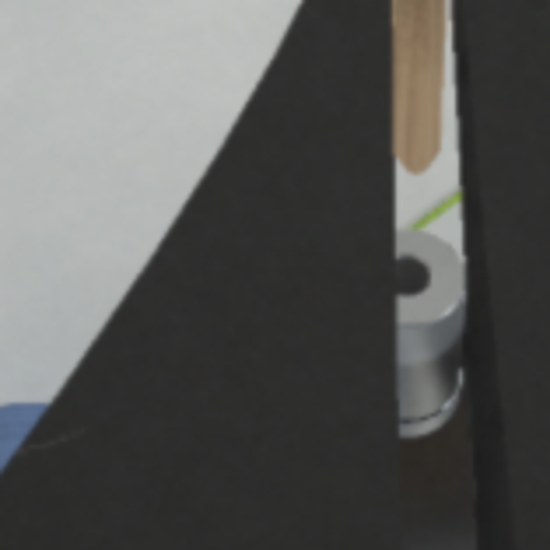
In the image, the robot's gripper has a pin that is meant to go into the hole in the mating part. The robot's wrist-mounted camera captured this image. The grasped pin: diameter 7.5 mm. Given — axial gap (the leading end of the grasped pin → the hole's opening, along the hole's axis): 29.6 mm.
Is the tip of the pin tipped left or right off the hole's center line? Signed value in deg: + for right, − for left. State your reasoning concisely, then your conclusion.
Tip at (416, 164)
30 mm back along its center line: (418, 15)
If it were straight, that would be at (418, 15)
The difference has a component of 0.0 px left
At about 7.53 px/mm, that's 0.0 / 7.53 = 0.0 mm
Its back end leans asin(0.0 / 30) = 0° that way
=> 0
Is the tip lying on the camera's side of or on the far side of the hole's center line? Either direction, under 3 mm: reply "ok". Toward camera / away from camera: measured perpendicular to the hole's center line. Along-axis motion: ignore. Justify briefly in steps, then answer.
Tip at (416, 164), hole at (406, 274)
Gap along the axis ≈ 29.6 mm
Pushed straight in, it lands at (413, 284)
Its miss has a component of 9.3 px towards the camera
Scale that way ≈ 5.08 px/mm
Offset = 9.3 / 5.08 = 1.8 mm
=> ok
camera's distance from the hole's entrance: 21.9 cm
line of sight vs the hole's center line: 36°
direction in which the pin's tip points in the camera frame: [0.01, 0.75, 0.66]
